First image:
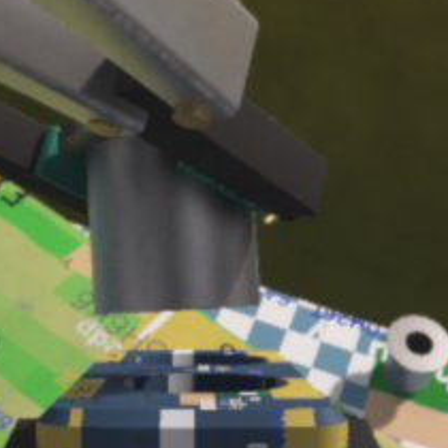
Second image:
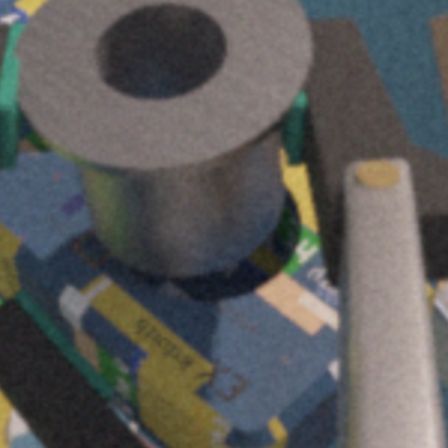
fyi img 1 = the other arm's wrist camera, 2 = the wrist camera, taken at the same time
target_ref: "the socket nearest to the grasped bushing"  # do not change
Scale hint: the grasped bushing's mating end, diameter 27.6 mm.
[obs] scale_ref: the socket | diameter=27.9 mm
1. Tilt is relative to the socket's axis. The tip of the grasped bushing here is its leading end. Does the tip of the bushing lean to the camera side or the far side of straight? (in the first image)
It leans to the camera side, by 3°.
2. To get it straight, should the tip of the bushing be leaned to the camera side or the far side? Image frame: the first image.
Lean it 3° to the far side.
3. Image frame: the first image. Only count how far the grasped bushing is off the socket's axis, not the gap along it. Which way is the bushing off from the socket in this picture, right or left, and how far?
Left, 5 mm
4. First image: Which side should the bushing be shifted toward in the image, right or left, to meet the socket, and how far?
Right, 5 mm
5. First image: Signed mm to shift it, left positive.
-5 mm
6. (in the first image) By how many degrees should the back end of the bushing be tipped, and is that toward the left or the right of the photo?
3°, toward the right.
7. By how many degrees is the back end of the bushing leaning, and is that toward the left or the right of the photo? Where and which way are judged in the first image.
3°, toward the left.
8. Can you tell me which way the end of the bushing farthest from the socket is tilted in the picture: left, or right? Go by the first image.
Left
